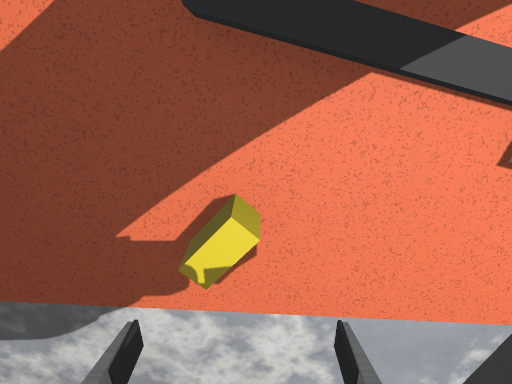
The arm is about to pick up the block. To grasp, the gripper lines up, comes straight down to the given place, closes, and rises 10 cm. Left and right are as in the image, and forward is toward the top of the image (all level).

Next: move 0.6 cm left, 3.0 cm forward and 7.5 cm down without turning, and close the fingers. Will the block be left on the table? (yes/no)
yes

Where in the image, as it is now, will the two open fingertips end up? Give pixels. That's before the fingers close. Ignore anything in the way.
(169, 206) and (302, 205)

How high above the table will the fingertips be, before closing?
2.1 cm
